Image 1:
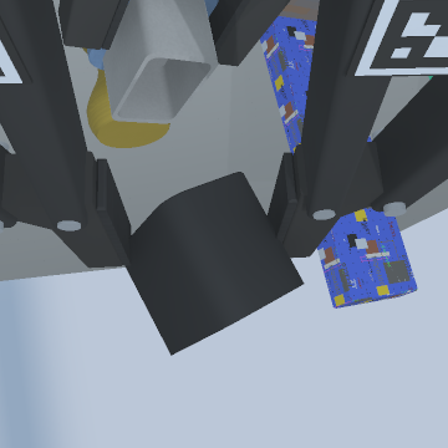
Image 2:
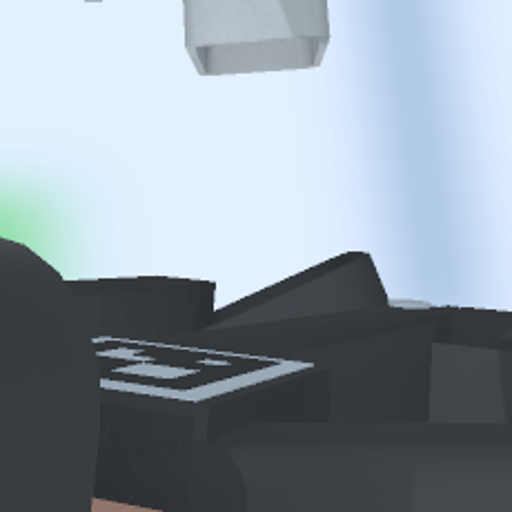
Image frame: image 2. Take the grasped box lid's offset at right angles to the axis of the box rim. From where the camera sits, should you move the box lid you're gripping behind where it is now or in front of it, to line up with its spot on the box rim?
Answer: In front
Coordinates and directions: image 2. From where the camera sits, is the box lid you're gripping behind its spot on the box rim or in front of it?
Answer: Behind
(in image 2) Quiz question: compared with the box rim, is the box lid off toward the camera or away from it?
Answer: Away from it
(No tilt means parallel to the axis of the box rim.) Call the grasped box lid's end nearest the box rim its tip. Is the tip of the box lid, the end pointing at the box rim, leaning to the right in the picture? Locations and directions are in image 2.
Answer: No
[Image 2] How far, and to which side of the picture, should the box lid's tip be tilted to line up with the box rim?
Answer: 18° to the right
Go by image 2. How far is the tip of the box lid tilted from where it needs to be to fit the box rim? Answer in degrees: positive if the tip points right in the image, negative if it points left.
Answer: -18°
